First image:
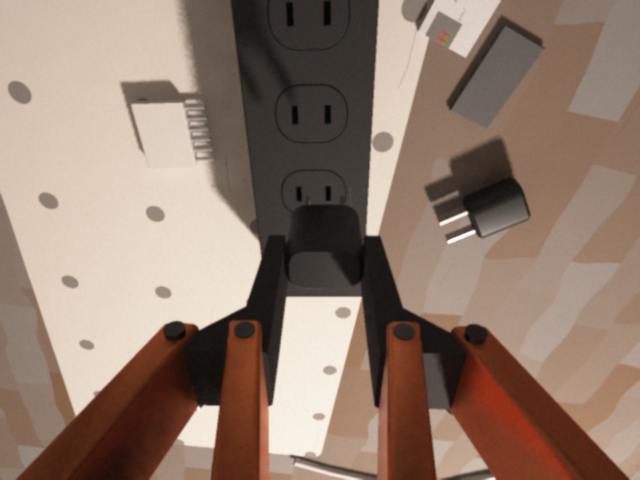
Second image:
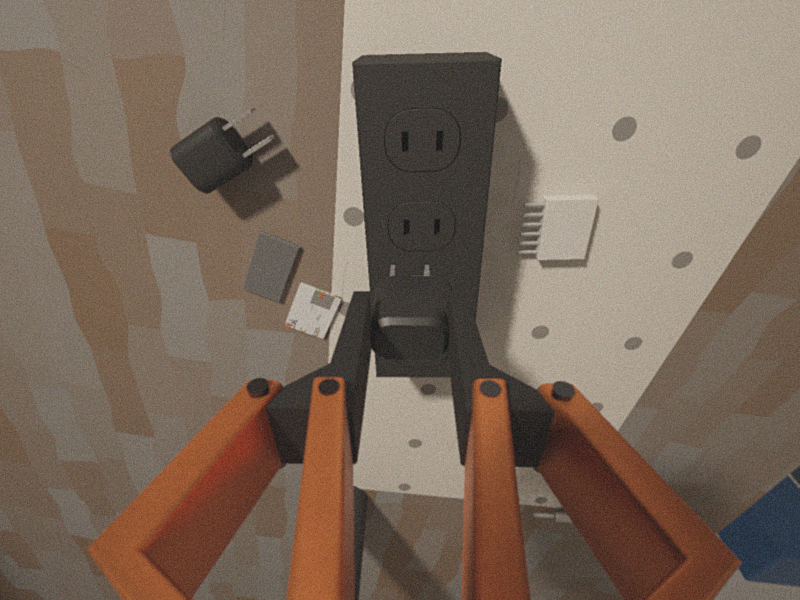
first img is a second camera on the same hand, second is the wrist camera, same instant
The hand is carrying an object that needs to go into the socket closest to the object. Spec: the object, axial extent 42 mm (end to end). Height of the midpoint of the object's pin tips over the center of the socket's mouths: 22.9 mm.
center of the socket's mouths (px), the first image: (313, 193)
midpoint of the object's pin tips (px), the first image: (324, 202)
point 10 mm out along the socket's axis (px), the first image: (312, 204)
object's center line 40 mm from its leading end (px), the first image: (324, 267)
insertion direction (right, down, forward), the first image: [0.02, -0.56, 0.83]
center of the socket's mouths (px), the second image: (421, 227)
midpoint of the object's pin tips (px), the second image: (409, 271)
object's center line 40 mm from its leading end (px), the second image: (409, 339)
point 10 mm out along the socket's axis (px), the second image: (422, 237)
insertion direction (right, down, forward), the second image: [0.02, -0.56, 0.83]
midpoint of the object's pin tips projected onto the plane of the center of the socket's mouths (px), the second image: (410, 244)
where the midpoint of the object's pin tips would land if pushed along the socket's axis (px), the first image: (324, 177)
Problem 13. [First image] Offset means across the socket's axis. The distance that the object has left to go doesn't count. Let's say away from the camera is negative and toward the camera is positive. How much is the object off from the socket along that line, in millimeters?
+8.1 mm
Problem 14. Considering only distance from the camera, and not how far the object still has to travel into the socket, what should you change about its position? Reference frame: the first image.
Move it farther from the camera
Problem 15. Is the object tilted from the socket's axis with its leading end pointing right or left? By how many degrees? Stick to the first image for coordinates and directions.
0.0°
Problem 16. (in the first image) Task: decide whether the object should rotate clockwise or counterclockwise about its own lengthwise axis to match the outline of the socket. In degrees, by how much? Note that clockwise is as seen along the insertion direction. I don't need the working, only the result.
counterclockwise, 0.9°
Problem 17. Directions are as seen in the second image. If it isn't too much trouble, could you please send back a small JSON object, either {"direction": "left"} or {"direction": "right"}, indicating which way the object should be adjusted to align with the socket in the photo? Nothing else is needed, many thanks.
{"direction": "right"}
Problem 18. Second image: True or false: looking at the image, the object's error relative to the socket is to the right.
False
